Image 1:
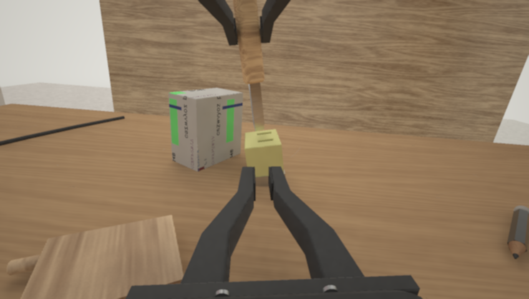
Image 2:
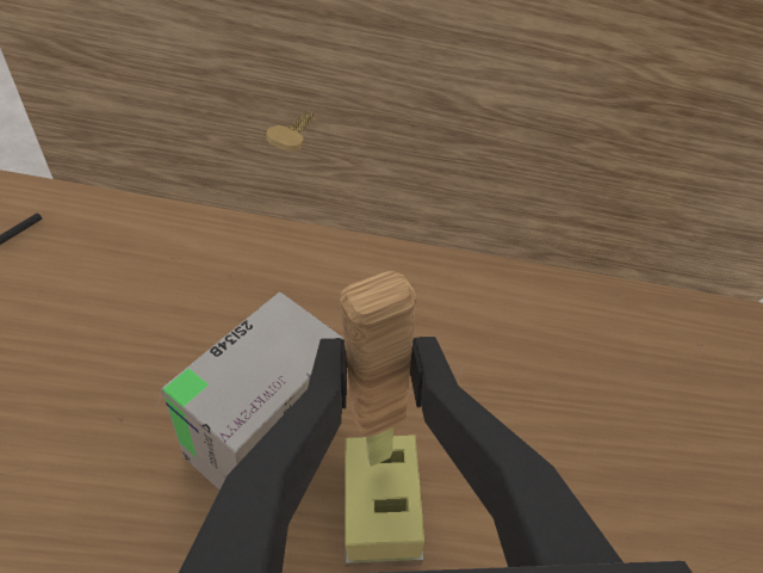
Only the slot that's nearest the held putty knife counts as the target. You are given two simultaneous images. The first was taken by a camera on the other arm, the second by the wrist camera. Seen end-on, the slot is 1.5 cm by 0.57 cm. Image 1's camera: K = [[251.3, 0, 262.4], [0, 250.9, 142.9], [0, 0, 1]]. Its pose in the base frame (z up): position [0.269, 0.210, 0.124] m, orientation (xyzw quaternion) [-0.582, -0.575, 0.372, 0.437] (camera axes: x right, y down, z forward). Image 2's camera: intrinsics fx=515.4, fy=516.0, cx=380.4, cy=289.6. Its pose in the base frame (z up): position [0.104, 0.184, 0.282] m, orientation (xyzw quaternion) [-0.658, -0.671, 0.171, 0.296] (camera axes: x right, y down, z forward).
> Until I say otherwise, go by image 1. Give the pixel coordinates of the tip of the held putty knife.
[259, 130]

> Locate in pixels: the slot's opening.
[264, 133]

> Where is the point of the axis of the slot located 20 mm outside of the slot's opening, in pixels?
[262, 115]

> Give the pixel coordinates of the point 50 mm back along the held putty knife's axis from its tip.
[254, 81]

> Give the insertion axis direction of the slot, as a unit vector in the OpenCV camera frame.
[0.11, 0.93, 0.35]

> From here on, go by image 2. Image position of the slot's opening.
[388, 456]

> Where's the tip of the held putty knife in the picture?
[380, 461]

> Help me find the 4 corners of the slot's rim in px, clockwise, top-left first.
[372, 451], [403, 450], [404, 461], [373, 463]

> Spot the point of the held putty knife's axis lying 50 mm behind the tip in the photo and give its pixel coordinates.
[379, 414]

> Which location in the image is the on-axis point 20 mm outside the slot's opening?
[388, 440]

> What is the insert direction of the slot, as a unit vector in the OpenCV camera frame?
[0.00, 0.62, 0.78]

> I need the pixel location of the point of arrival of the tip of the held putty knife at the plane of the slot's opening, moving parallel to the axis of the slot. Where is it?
[380, 465]

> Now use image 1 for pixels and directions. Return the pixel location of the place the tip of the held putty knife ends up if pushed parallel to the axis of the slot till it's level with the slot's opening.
[260, 134]

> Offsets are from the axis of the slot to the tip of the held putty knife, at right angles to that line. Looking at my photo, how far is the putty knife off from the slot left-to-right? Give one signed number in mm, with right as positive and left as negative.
-4 mm

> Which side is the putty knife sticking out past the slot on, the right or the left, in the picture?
left

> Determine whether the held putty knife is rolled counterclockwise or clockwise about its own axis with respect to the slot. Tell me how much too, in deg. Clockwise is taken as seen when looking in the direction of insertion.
Counterclockwise, 24°

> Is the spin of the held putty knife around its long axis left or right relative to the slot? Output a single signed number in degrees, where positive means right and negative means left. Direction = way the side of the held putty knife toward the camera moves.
24

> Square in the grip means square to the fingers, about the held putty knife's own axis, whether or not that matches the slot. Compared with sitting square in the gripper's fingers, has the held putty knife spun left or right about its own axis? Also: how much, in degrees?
Right, 24°

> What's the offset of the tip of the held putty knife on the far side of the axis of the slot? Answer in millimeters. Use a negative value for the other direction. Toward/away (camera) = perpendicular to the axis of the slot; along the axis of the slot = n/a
-4

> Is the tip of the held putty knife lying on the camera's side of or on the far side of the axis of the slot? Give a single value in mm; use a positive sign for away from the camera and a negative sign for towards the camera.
-4

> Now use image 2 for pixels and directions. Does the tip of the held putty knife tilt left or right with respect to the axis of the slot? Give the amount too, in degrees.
0°
